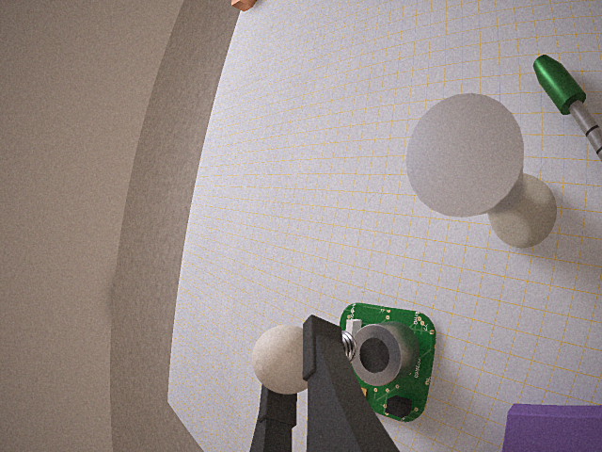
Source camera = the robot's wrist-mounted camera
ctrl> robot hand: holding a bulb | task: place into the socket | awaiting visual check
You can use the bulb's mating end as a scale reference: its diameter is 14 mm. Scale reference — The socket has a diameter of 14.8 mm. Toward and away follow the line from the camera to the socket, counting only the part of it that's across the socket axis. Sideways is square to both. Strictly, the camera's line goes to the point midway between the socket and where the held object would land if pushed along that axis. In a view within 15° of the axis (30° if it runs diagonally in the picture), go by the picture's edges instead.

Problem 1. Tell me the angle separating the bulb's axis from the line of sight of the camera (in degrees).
41
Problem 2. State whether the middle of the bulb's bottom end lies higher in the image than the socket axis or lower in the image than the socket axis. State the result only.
Higher
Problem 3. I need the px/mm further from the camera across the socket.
2.0
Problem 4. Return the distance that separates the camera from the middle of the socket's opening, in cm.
14.0 cm
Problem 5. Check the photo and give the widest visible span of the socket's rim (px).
36
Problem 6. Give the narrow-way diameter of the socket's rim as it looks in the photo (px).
29
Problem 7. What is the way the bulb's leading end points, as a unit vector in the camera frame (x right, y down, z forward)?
[0.73, 0.11, 0.68]
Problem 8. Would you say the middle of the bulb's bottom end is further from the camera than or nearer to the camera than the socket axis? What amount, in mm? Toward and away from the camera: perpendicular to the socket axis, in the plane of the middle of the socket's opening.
4 mm further
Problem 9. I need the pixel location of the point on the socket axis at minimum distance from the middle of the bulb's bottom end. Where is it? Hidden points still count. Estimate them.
(355, 360)
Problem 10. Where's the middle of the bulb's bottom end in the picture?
(343, 347)
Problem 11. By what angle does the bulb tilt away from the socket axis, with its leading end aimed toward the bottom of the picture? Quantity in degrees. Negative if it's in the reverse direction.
-2
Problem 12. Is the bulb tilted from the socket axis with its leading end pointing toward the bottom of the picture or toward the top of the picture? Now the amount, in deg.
2° up
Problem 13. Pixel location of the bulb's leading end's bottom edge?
(347, 363)
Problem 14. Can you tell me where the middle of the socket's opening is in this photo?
(374, 355)
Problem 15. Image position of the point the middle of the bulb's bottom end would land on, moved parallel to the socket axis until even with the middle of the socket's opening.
(362, 343)
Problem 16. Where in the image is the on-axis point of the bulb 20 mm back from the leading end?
(306, 355)
